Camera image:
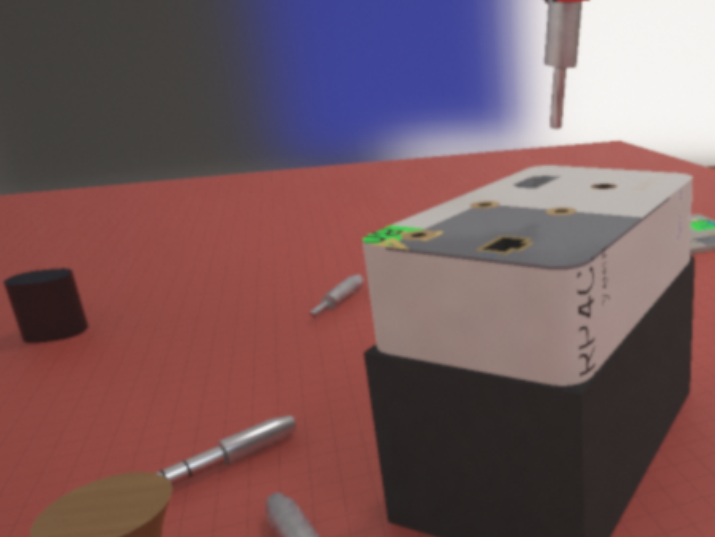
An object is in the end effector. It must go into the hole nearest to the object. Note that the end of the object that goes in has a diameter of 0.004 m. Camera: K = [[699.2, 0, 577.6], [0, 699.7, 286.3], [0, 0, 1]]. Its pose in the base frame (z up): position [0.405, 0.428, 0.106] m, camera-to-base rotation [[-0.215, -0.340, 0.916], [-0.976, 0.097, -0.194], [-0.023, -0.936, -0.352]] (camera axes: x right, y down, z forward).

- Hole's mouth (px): (561, 211)
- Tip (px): (555, 128)
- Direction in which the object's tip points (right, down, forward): [-0.09, 0.90, 0.43]
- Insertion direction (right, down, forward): [0.02, 0.94, 0.35]
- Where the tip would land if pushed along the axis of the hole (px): (558, 214)
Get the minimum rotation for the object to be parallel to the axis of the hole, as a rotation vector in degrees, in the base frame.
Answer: [-5, 6, 0]
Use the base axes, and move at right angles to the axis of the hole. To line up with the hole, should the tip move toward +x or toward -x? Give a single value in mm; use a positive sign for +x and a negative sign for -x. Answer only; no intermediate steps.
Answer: +4.2
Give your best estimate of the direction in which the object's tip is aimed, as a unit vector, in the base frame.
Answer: [0.11, 0.09, -0.99]
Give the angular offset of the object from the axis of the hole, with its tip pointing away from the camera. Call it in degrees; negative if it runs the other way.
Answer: +5
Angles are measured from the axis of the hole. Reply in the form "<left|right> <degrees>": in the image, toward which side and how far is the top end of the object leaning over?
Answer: right 6
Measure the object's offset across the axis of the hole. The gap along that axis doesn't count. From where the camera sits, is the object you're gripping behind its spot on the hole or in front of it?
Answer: In front
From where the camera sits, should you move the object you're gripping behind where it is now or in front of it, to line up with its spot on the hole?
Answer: Behind
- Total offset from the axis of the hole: 4.6 mm
